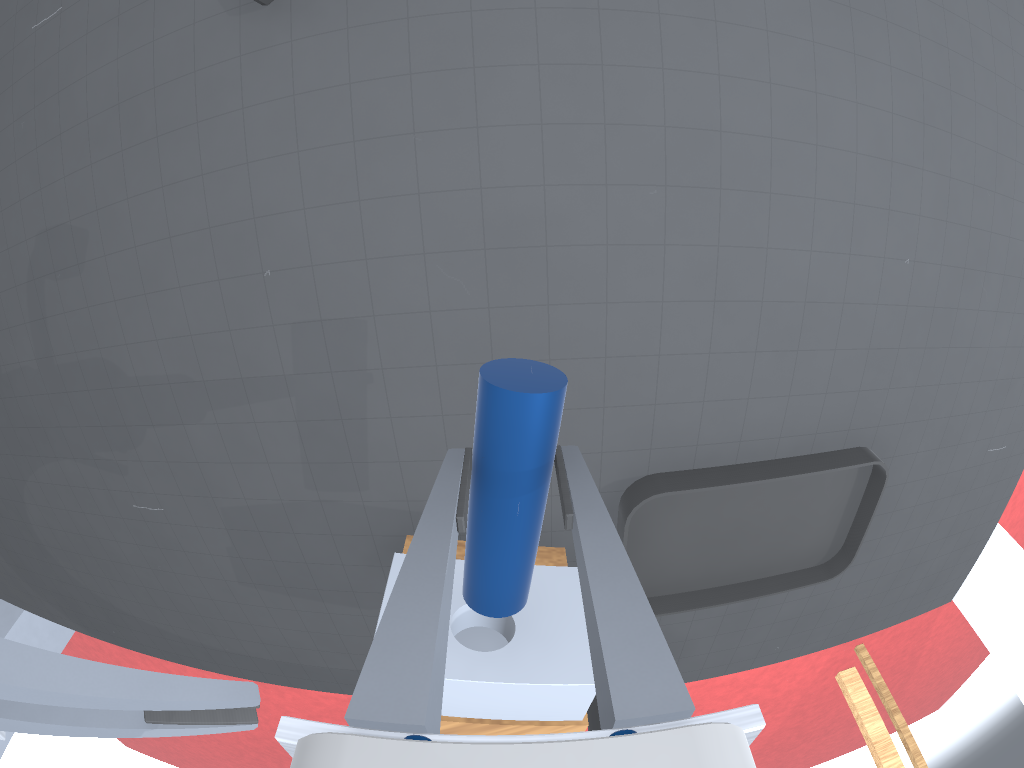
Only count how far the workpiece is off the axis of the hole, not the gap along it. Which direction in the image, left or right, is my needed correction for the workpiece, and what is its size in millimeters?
Left, 3.6 mm
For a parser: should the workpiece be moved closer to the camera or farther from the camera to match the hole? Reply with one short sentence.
It should be moved closer to the camera.
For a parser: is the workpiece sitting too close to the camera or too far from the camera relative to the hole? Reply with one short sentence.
It is too far from the camera.
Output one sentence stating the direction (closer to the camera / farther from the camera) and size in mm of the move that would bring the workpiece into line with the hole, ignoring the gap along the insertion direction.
Move it 2.8 mm closer to the camera.
